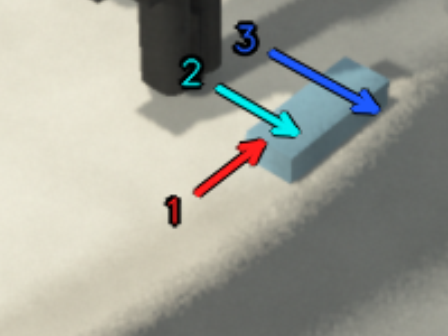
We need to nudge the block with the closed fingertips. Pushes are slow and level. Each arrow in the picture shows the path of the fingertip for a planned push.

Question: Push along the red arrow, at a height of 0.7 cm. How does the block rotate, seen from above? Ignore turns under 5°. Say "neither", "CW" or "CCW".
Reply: neither
